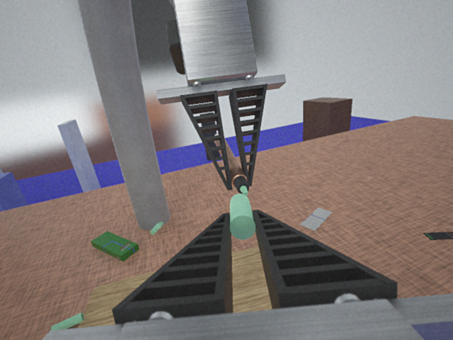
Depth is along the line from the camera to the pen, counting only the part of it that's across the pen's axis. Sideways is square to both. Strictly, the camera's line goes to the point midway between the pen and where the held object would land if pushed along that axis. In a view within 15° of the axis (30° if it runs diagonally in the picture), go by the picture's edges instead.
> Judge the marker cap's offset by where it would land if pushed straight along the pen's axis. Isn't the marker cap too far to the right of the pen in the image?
No
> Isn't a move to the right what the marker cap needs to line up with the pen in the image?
Yes
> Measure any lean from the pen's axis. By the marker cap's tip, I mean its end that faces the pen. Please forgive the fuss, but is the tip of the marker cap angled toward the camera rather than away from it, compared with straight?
No
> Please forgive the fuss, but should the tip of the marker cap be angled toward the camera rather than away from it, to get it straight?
Yes
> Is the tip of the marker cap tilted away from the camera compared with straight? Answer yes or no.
yes
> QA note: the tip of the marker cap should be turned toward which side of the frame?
Left
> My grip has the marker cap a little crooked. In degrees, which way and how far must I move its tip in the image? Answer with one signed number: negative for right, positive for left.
4.3°
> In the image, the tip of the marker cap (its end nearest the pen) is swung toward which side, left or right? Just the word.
right
